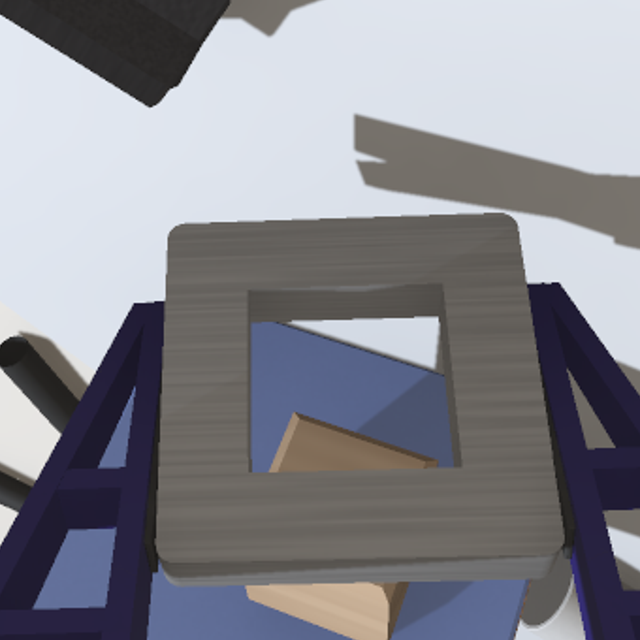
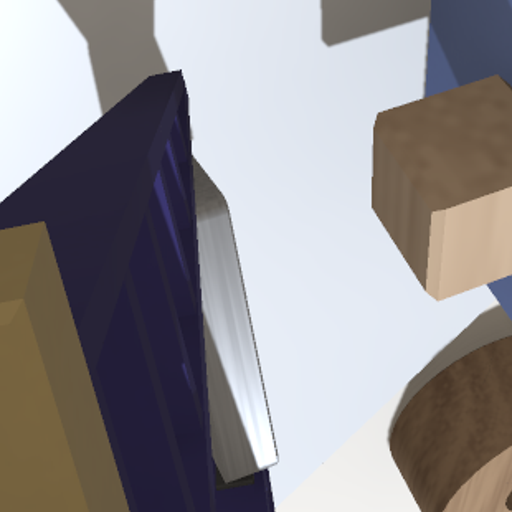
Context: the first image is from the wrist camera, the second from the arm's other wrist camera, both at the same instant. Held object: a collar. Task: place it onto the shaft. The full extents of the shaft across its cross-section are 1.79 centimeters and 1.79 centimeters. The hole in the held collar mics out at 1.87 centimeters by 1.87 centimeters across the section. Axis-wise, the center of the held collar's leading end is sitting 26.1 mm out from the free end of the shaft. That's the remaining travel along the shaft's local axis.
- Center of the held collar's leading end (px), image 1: x=349, y=405
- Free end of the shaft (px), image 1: x=339, y=499
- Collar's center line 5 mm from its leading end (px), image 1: x=349, y=381
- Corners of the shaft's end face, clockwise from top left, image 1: x=299, y=418, x=425, y=461, x=382, y=587, x=249, y=538
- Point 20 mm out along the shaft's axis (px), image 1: x=336, y=424
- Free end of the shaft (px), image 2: x=399, y=209
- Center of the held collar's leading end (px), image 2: x=210, y=268
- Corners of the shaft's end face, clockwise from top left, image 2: x=373, y=127, x=431, y=211, x=425, y=291, x=371, y=207
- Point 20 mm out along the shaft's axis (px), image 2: x=255, y=258
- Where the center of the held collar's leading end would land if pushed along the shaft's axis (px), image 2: x=401, y=203
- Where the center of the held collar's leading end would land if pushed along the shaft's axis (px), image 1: x=350, y=507
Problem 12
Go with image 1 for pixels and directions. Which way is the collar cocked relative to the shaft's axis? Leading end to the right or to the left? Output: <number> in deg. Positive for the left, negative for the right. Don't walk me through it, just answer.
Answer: 1
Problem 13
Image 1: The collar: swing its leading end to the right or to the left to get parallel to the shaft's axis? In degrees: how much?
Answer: Right, 1°
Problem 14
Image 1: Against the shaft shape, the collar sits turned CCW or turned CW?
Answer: CCW
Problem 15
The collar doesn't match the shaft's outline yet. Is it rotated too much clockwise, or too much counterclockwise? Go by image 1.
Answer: It's rotated too much counterclockwise.
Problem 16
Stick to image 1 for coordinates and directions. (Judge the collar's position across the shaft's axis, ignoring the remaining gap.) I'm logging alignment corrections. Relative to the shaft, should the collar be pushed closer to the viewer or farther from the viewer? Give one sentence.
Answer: It should be pushed farther from the viewer.
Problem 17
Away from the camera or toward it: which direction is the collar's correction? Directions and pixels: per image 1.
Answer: Away from the camera.
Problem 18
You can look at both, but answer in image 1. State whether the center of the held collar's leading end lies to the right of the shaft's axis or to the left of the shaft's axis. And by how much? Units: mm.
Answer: Right, 1 mm
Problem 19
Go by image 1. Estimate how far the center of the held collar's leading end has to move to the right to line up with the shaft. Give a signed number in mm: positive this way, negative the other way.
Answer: -1
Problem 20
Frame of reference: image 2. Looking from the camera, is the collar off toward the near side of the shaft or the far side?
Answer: Near side
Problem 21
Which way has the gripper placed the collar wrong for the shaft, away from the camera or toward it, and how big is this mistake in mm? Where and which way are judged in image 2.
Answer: Toward the camera, 1 mm.
